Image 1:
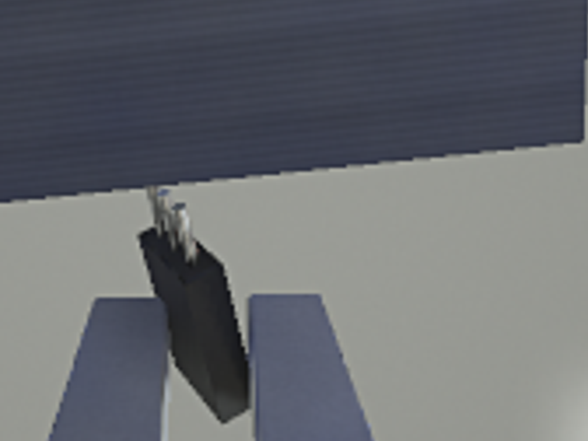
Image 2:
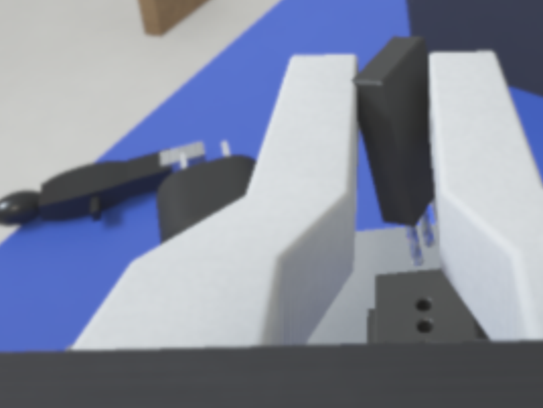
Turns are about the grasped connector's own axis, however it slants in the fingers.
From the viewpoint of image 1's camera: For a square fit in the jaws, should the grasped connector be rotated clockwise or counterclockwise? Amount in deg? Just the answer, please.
clockwise, 27°
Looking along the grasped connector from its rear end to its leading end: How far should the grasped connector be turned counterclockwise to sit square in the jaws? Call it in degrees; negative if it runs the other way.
27
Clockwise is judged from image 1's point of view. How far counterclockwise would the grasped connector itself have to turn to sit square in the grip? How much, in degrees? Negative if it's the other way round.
-27
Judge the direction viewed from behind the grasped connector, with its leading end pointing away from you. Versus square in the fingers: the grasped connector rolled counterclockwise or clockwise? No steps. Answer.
clockwise
